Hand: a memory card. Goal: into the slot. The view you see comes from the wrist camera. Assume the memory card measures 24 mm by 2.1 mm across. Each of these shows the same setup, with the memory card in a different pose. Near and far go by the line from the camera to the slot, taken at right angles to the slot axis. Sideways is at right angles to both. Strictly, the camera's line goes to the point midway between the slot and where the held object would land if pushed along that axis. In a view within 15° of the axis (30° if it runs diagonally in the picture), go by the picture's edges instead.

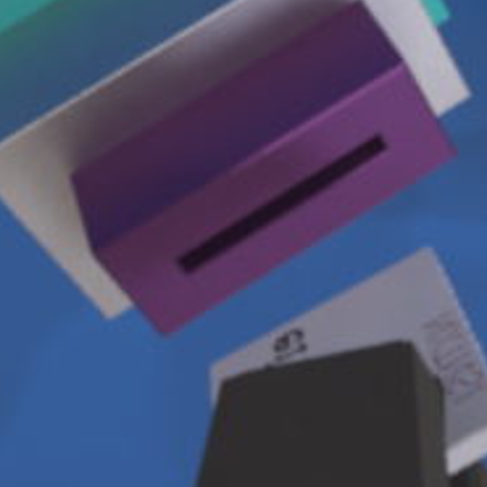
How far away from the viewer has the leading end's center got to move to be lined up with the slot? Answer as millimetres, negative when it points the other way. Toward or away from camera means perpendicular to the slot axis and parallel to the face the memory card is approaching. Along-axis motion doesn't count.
-3
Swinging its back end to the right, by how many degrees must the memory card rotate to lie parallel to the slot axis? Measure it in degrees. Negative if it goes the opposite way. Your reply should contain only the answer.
5
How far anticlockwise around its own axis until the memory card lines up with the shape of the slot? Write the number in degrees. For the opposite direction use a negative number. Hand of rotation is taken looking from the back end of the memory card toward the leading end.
2
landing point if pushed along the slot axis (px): [285, 230]

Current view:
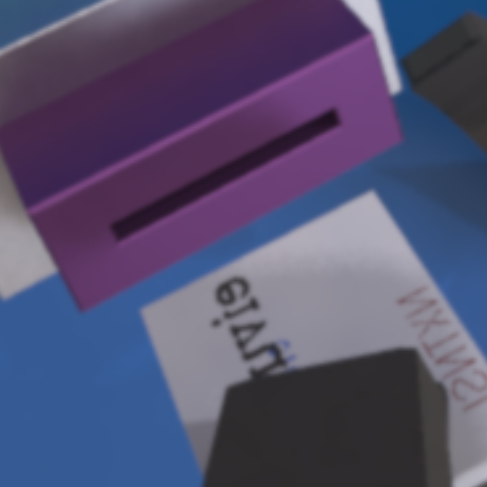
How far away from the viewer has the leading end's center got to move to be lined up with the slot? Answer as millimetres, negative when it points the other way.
-2
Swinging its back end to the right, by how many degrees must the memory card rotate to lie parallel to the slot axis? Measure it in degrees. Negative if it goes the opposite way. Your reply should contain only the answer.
3
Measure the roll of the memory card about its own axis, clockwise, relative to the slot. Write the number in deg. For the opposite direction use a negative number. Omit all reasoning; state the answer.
-2
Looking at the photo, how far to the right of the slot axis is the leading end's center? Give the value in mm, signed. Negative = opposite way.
-1
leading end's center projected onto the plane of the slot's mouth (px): [225, 198]

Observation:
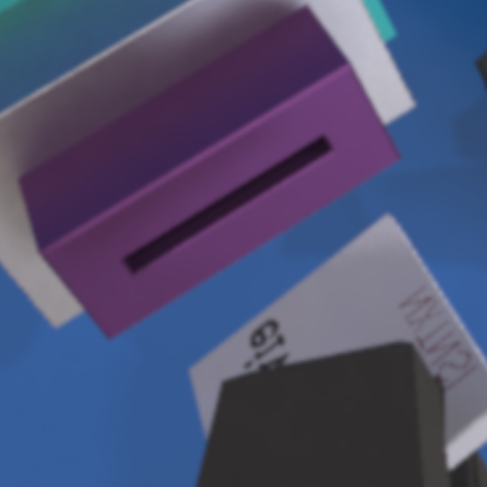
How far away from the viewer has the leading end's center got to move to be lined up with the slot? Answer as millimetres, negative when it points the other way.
-1
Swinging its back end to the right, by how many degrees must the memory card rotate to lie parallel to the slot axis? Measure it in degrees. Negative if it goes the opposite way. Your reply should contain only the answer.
2
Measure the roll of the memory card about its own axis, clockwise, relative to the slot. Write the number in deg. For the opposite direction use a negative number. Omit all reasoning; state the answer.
-8
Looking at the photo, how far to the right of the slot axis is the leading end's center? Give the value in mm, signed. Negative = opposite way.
2
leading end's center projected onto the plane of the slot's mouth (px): [246, 204]

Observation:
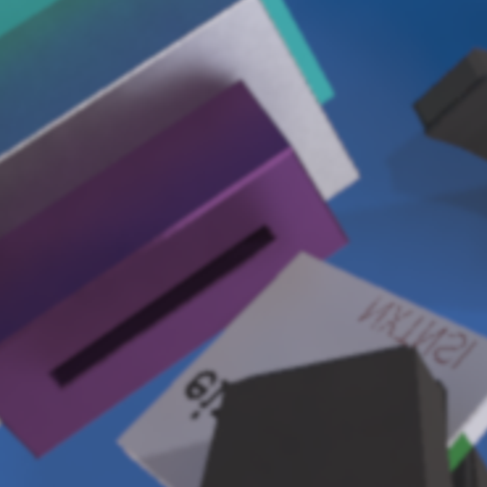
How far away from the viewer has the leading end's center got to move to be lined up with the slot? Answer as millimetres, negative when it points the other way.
-2
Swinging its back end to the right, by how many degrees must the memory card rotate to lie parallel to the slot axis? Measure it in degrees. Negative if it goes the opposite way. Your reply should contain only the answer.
-16
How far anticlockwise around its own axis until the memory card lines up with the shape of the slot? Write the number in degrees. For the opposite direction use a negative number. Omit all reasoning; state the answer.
0
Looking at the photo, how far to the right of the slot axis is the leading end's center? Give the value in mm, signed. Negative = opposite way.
2
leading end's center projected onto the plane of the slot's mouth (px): [194, 307]

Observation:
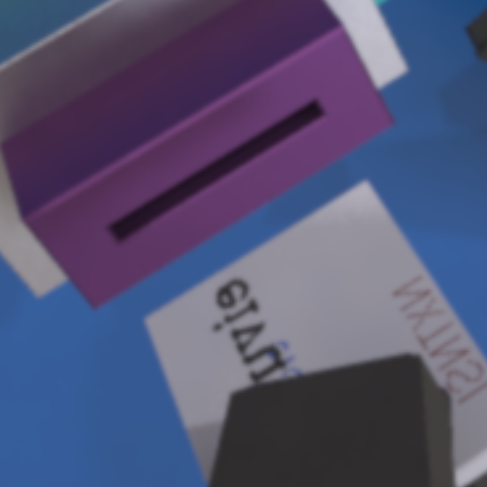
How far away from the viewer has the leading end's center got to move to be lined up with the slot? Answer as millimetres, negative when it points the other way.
0
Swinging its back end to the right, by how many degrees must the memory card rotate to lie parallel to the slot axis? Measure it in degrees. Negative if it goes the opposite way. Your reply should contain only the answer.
0
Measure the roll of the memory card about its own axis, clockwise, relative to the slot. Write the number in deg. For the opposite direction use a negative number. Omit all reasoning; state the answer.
0
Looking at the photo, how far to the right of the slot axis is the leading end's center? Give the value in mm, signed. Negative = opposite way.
0
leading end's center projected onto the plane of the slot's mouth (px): [218, 171]

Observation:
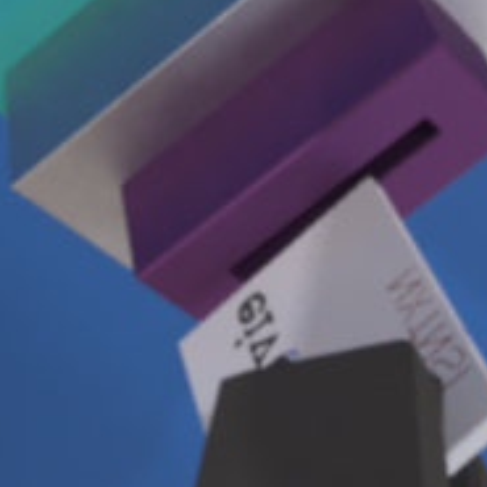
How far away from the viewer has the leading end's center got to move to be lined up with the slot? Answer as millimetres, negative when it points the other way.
-4
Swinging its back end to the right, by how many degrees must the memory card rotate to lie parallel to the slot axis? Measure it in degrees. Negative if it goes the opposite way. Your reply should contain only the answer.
-5
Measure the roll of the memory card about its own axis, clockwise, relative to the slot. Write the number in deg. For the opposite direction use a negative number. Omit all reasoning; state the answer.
1
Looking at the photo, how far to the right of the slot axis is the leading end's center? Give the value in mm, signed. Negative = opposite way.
-7
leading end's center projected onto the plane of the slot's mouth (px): [276, 251]

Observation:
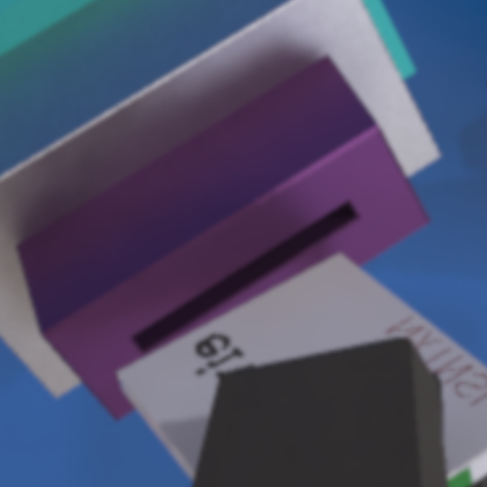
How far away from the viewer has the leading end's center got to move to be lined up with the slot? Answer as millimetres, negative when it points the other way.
0
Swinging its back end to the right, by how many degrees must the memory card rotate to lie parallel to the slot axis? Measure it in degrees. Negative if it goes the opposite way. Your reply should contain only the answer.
-12
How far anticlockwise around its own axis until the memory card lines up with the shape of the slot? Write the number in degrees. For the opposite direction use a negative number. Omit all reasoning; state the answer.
16
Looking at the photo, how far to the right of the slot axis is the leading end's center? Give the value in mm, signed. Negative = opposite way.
-3
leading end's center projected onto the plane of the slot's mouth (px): [222, 291]

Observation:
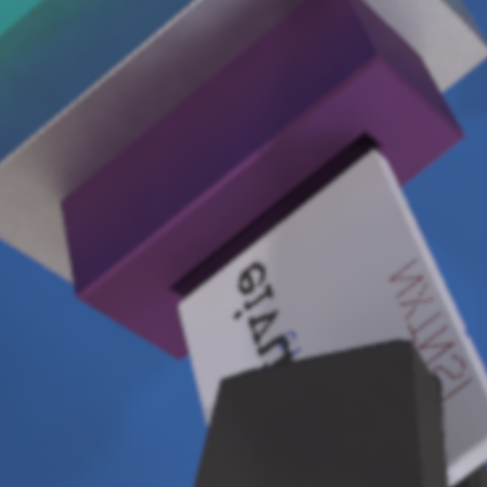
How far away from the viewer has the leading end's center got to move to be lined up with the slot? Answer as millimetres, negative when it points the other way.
0
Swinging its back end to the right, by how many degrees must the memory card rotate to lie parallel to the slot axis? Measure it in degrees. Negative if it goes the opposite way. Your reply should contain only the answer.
0
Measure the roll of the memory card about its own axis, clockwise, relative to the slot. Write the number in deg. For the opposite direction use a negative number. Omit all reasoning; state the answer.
0
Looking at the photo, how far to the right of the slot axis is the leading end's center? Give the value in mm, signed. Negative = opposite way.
0
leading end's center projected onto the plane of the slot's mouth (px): [275, 217]
